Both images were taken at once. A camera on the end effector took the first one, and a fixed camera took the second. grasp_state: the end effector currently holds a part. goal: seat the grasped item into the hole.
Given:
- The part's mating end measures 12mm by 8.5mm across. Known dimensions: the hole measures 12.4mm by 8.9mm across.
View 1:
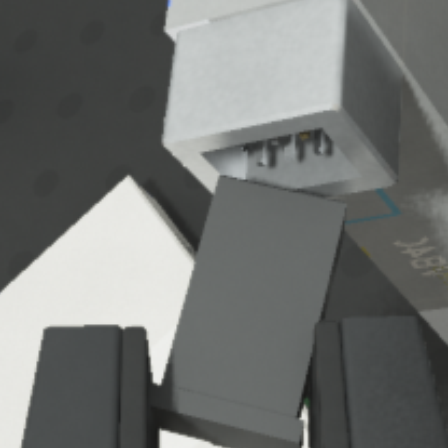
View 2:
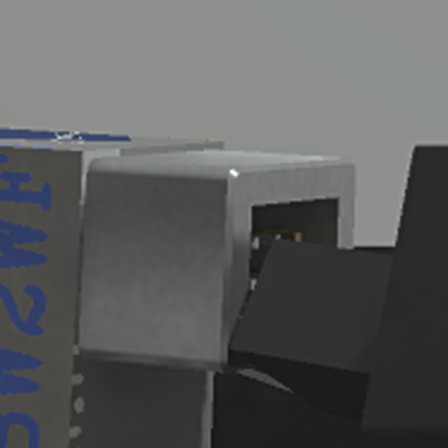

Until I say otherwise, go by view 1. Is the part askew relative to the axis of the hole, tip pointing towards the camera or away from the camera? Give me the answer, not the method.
Towards

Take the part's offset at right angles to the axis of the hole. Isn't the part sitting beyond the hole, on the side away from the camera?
Yes

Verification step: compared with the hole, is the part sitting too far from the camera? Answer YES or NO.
YES

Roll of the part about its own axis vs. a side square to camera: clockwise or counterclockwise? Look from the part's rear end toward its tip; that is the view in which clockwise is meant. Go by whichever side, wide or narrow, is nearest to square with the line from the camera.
Counterclockwise

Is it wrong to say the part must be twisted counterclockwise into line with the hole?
No
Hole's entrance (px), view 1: (280, 164)
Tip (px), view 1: (283, 204)
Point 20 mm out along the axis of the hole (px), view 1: (263, 368)
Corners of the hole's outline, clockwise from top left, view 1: (198, 152), (321, 127), (362, 176), (243, 198)
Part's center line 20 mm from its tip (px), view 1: (230, 408)
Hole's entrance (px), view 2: (294, 262)
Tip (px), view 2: (296, 326)
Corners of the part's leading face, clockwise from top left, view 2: (271, 237), (364, 305), (322, 413), (225, 347)
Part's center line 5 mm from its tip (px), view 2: (348, 334)
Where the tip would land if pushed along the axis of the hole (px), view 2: (279, 324)
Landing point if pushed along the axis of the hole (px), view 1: (284, 190)
